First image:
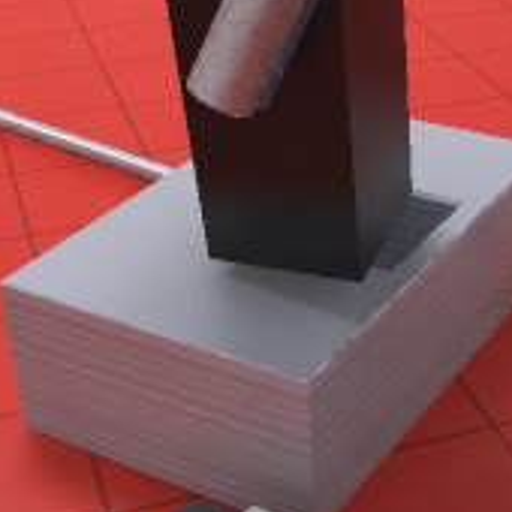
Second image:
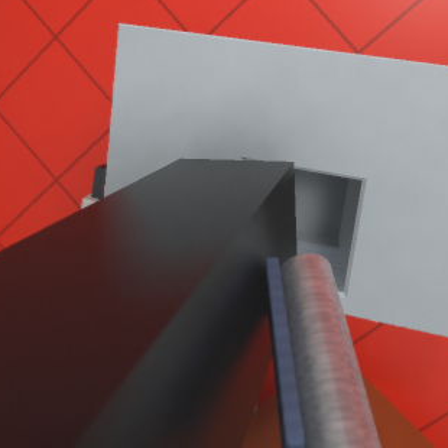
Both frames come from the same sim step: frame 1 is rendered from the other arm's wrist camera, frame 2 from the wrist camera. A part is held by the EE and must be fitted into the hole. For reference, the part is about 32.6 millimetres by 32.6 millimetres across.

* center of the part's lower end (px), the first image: (313, 225)
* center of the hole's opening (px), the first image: (357, 217)
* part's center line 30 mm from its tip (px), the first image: (300, 95)
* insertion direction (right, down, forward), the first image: [0.02, 0.85, 0.52]
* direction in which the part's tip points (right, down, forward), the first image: [0.08, 0.79, 0.61]
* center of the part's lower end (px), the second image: (237, 218)
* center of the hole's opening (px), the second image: (293, 227)
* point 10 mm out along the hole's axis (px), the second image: (290, 243)
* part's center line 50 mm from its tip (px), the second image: (132, 340)
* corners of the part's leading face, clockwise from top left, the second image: (180, 158), (294, 161), (298, 281), (186, 269)
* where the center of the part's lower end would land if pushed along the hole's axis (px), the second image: (241, 211)
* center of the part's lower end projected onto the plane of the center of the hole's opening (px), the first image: (314, 245)
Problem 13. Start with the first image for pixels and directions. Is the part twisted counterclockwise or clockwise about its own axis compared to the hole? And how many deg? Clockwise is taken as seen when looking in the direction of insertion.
counterclockwise, 10°
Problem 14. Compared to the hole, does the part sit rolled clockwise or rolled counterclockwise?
counterclockwise
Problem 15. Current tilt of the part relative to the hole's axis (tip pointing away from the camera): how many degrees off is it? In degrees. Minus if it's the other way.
6
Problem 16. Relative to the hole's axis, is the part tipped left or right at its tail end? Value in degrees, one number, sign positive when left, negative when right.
3
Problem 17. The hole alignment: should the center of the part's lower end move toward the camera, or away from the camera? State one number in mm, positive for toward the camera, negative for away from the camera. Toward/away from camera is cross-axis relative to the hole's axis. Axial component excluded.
-12.3
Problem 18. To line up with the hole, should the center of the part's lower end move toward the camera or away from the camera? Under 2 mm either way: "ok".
away
